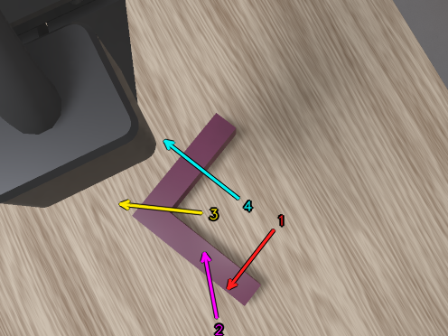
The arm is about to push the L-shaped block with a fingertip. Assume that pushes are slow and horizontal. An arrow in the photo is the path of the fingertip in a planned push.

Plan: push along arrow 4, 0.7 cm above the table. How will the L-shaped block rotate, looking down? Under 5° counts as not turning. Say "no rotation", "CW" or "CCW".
CCW

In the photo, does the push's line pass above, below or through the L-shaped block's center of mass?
Above it

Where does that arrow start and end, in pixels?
From (238, 198) to (165, 141)
